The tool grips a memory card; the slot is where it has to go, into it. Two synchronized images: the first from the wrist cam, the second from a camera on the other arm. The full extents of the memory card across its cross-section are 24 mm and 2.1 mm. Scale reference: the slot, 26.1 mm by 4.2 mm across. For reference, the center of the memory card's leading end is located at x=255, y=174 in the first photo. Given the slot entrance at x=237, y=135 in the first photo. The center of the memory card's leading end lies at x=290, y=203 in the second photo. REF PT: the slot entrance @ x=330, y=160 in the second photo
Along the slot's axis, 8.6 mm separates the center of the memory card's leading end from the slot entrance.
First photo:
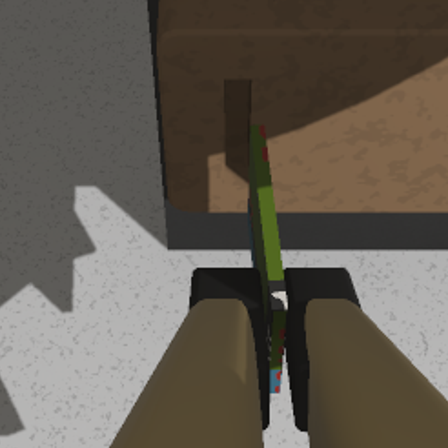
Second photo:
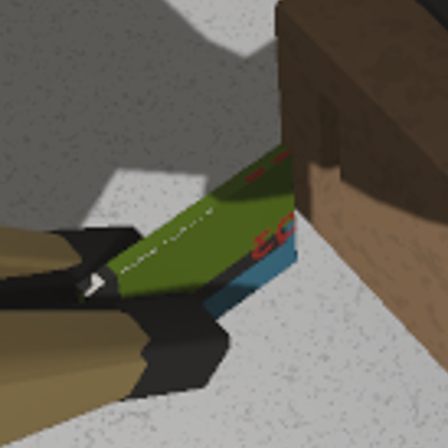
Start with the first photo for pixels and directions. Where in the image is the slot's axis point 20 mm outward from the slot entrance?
x=238, y=236
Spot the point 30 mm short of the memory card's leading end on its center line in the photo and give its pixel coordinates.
x=274, y=342
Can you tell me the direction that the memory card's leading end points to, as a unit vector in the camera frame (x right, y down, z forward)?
[-0.07, -0.81, 0.59]
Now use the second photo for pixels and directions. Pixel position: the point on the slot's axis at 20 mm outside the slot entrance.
x=205, y=237
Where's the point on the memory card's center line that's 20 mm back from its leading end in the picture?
x=168, y=290
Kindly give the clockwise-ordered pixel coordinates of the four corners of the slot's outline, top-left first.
x=318, y=89, x=338, y=109, x=341, y=227, x=323, y=207
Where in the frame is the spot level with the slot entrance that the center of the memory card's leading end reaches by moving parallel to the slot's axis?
x=343, y=171
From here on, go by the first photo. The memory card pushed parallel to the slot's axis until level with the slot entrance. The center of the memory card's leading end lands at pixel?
x=254, y=133
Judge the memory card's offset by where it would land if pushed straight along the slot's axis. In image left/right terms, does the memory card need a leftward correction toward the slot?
Yes
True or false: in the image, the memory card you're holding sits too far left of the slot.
False
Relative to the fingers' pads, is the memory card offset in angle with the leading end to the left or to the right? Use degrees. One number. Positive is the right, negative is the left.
-4
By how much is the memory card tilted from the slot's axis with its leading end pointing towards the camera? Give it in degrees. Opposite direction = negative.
0
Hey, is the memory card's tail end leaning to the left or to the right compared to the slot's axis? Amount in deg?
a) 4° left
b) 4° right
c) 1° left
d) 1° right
b
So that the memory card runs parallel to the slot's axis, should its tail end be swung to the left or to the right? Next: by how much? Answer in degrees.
Left, 4°
